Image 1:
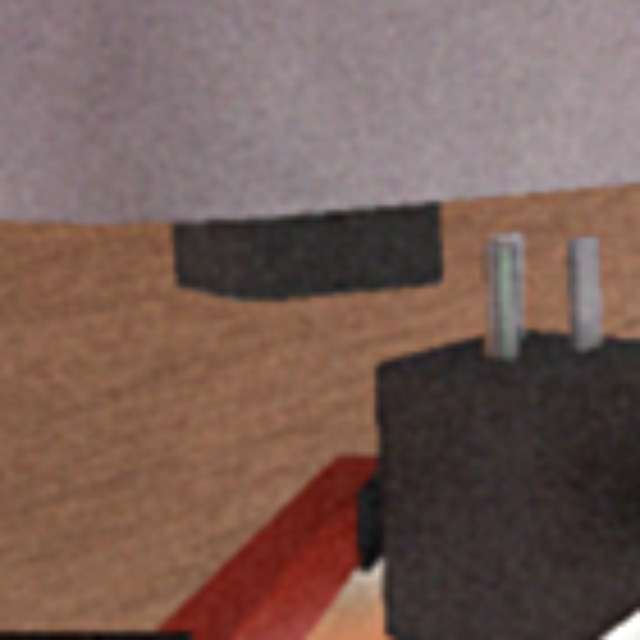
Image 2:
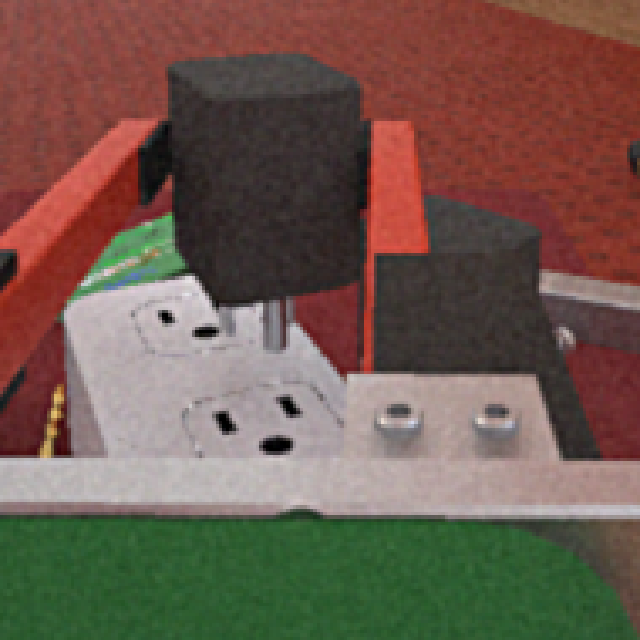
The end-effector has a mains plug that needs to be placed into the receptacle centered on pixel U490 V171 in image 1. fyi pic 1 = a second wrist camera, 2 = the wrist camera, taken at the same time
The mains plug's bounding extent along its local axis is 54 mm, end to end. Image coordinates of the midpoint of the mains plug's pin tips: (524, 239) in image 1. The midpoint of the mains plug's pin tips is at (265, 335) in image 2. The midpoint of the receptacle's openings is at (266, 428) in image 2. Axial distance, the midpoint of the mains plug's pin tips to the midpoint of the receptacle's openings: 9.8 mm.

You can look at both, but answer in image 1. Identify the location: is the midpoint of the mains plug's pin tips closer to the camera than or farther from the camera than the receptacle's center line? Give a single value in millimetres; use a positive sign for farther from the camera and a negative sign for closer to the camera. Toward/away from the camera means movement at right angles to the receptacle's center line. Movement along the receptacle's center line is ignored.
16.2
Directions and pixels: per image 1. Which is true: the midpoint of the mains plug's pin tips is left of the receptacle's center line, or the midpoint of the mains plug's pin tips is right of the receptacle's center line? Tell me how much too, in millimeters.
Right, 4.2 mm
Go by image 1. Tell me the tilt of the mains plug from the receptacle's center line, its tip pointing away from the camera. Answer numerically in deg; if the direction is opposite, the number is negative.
0
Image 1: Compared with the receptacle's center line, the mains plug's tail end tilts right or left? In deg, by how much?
0 degrees
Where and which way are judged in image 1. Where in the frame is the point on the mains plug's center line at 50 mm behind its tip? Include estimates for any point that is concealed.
(530, 588)
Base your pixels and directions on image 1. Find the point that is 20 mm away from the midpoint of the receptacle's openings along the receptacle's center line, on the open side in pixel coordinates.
(493, 333)
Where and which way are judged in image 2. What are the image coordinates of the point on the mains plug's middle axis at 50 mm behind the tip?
(261, 91)
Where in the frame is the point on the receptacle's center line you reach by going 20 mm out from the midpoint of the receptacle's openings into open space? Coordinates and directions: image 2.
(264, 327)
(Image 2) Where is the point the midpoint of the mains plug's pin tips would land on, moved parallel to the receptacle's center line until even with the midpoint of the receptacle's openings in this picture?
(266, 380)
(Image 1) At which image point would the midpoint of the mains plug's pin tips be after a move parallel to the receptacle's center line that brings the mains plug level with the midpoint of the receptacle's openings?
(523, 166)
